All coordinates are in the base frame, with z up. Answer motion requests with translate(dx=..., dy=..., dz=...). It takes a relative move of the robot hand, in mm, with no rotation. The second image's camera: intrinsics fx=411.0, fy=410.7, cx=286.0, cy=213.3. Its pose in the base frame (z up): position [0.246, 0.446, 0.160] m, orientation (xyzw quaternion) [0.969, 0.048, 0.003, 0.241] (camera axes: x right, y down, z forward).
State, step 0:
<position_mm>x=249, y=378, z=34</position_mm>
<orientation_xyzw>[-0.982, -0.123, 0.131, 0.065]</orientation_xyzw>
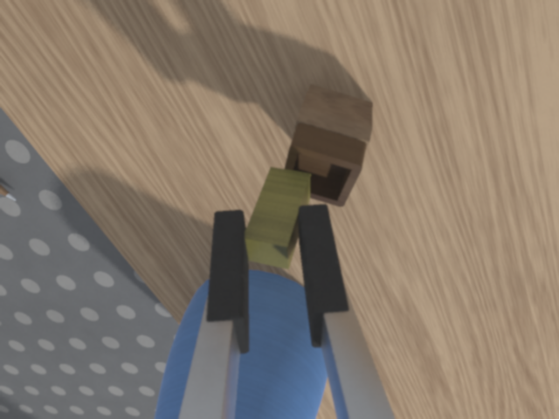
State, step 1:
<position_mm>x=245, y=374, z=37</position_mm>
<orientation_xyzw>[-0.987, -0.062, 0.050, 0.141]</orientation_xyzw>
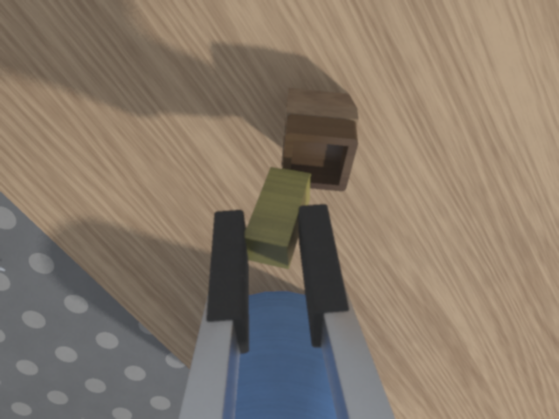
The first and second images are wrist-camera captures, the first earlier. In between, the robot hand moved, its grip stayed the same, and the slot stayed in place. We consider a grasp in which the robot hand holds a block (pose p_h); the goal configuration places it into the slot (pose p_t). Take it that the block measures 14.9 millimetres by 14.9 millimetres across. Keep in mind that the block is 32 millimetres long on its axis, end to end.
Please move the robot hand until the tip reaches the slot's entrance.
translate(dx=9, dy=8, dz=-2)
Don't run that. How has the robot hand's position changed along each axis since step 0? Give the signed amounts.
x=-4, y=-4, z=3
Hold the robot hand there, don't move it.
translate(dx=0, dy=0, dz=0)
